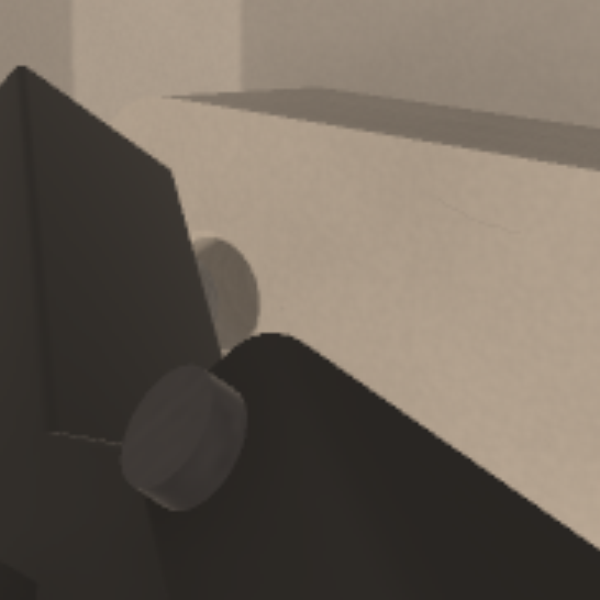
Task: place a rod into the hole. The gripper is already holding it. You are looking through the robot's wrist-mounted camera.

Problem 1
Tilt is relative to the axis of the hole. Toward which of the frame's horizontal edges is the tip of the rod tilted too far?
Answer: Toward the bottom edge
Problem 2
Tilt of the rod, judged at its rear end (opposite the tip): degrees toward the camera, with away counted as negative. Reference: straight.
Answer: 13°
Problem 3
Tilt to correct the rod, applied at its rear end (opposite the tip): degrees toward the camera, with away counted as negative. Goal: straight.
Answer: -13°
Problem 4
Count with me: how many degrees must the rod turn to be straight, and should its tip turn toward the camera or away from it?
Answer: 13 degrees, toward the camera.
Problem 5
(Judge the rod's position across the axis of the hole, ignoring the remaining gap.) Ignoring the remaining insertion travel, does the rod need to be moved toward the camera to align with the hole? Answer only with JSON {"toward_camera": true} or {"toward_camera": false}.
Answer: {"toward_camera": false}
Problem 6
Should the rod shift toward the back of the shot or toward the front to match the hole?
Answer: Toward the back
